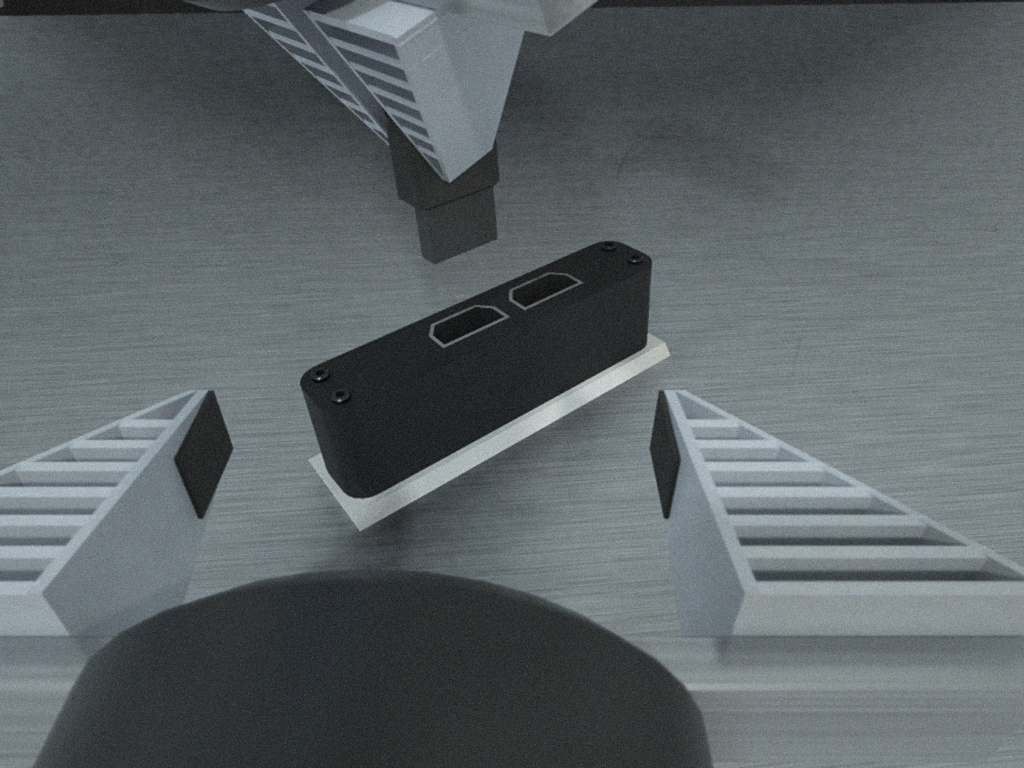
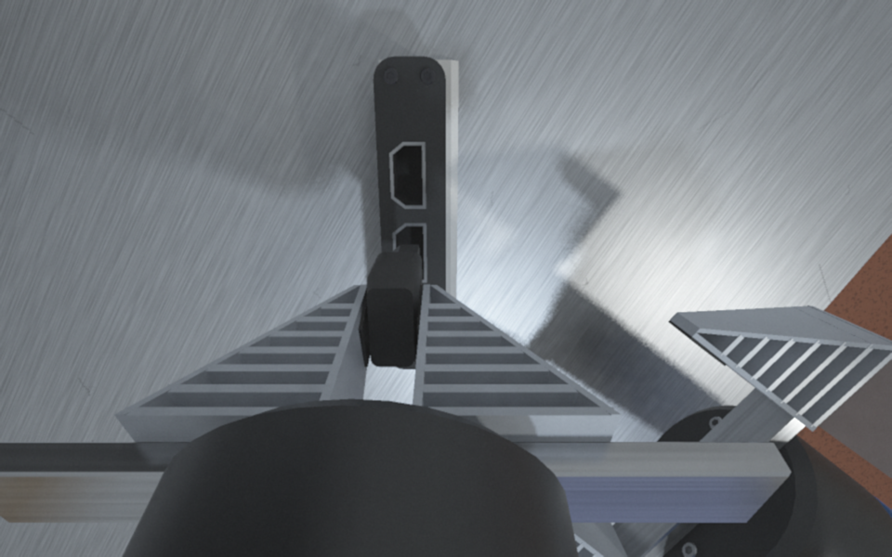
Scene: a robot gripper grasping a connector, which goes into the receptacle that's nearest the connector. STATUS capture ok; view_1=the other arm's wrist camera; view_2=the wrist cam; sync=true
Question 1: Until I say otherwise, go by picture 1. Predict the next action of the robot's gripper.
It's lined up and straight, so slide it straight in.
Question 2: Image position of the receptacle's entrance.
(465, 323)
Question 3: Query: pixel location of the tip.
(456, 245)
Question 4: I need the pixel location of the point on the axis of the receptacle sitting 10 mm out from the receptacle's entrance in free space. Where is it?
(461, 290)
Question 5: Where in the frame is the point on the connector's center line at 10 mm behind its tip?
(451, 207)
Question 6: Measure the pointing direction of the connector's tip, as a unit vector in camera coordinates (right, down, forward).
[0.06, 0.79, 0.61]
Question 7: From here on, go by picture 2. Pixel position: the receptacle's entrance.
(410, 253)
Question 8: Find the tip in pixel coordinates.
(404, 274)
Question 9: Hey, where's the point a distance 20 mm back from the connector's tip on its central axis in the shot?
(398, 300)
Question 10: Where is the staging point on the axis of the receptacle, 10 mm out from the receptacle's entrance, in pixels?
(407, 262)
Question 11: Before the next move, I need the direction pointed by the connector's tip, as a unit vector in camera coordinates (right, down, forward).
[0.00, -0.34, 0.94]
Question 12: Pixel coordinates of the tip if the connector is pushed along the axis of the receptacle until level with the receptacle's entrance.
(410, 253)
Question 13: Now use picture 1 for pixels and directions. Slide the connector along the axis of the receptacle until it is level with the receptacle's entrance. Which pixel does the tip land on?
(466, 323)
